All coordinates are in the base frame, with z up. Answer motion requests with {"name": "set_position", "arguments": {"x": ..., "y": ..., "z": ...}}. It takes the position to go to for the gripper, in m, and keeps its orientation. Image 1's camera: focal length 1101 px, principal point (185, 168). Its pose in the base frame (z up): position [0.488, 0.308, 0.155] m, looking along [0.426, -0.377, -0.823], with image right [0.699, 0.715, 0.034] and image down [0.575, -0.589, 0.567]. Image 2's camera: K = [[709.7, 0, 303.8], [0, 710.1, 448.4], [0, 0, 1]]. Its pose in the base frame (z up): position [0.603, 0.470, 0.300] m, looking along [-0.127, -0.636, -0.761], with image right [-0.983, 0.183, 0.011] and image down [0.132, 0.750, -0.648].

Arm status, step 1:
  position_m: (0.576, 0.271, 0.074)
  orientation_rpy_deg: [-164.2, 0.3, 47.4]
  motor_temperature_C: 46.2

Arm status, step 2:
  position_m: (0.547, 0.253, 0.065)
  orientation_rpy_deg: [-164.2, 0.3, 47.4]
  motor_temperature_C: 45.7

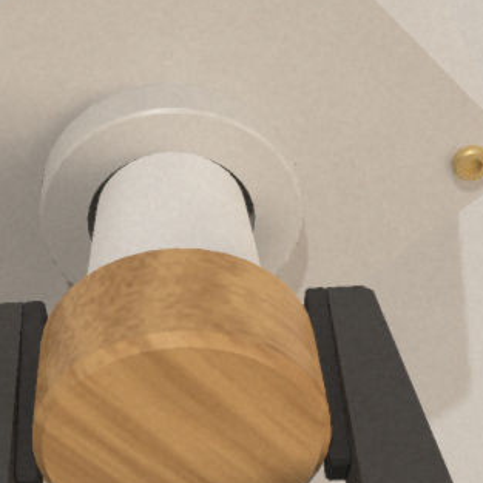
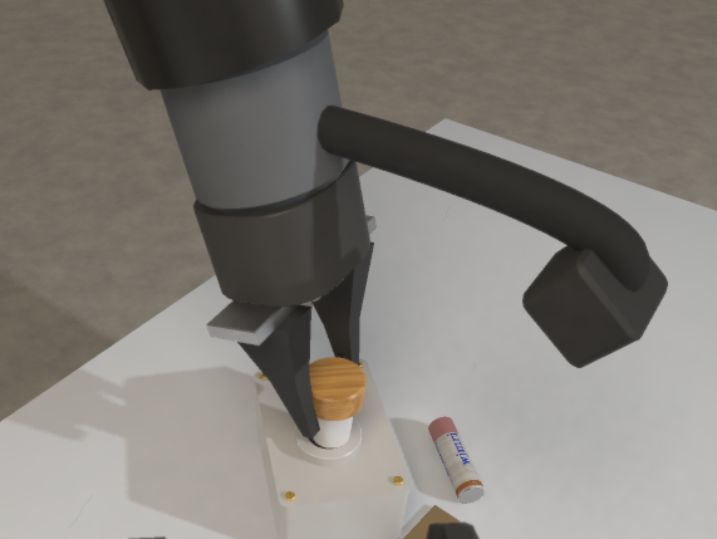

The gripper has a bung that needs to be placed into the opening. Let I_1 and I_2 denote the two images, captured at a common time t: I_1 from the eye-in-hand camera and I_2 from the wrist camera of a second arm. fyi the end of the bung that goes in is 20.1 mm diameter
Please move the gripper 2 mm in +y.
{"name": "set_position", "arguments": {"x": 0.547, "y": 0.255, "z": 0.065}}

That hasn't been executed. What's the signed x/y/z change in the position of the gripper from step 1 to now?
(-0.029, -0.018, -0.009)

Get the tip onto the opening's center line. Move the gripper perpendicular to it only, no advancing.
{"name": "set_position", "arguments": {"x": 0.548, "y": 0.252, "z": 0.065}}
